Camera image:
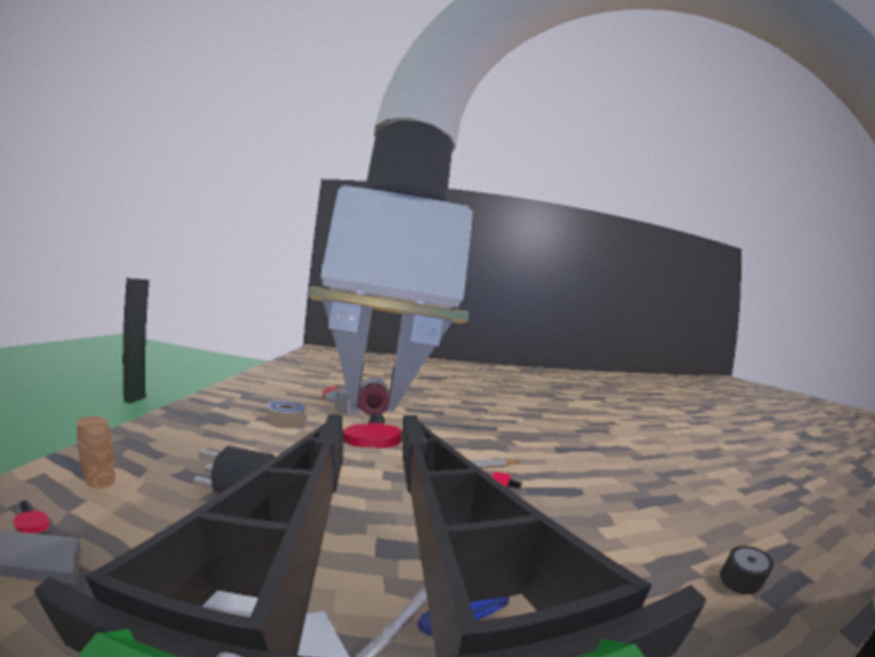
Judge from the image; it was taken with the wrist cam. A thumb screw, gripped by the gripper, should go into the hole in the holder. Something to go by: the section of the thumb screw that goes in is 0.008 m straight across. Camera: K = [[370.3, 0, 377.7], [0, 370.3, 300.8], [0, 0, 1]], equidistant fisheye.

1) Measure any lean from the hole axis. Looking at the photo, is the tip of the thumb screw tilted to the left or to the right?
To the right.
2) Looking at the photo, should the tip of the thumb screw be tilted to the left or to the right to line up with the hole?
To the left.
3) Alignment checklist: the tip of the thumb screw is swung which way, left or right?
right
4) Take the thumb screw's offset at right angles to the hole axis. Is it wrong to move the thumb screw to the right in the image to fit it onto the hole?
Yes
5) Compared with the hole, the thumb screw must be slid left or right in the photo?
Left
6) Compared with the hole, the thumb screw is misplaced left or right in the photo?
Right
